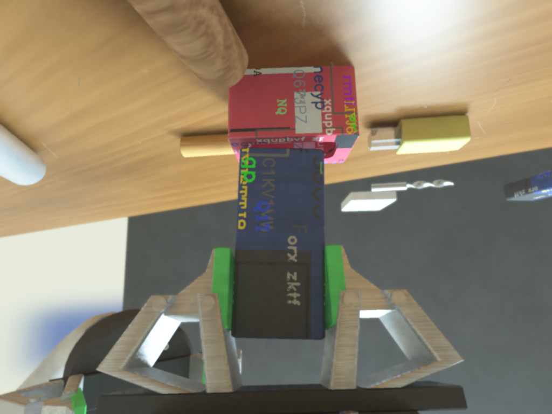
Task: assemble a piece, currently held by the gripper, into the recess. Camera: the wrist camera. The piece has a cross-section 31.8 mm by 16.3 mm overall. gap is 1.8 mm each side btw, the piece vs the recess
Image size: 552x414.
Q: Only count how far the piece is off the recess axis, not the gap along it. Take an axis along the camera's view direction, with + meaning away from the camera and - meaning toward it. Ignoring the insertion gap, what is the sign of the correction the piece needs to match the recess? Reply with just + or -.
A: +
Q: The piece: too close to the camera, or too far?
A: Too close
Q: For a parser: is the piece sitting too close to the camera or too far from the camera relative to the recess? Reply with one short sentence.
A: It is too close to the camera.
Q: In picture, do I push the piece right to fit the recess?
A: Yes
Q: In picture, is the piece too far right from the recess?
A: No
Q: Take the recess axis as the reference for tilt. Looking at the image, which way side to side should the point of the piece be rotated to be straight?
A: Left
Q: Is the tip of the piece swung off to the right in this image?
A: Yes.
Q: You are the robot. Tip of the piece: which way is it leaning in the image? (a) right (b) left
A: a
